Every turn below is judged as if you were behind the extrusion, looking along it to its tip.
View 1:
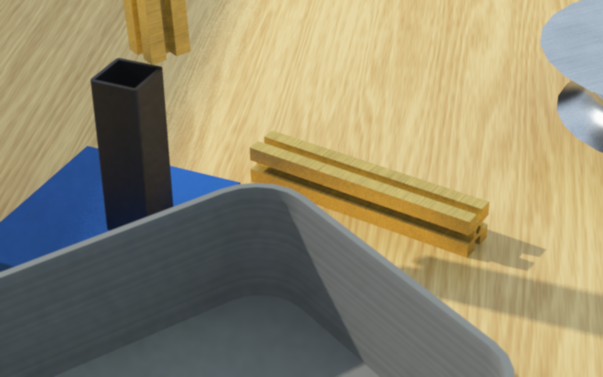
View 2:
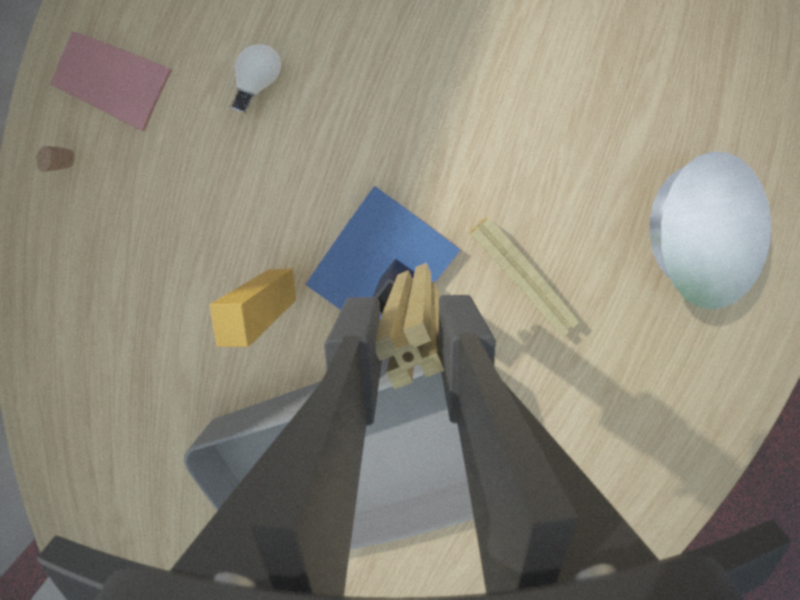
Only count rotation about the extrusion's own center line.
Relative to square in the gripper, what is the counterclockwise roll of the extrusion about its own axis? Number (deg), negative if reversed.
+22
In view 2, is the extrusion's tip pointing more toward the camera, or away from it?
away
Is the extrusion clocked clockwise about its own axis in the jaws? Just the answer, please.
no
